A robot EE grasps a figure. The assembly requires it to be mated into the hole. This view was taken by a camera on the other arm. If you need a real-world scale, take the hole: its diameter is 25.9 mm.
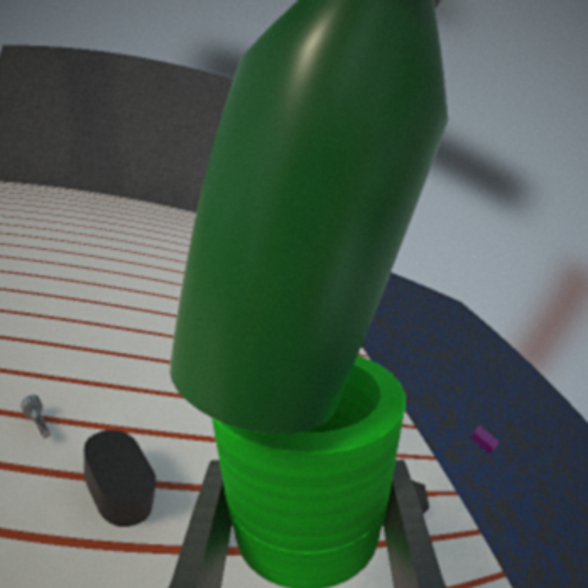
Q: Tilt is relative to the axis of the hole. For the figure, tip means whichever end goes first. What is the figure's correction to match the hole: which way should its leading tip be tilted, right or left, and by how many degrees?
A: Right, 17 degrees
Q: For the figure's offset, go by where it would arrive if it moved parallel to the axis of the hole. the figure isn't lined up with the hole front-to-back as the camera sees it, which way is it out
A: forward, toward the camera
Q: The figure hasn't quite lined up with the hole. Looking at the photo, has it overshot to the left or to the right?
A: It has overshot to the left.
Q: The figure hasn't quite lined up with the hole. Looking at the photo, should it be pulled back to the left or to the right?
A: It should be pulled back to the right.
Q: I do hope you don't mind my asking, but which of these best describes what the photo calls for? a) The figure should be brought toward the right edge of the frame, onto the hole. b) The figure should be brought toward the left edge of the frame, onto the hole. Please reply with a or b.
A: a
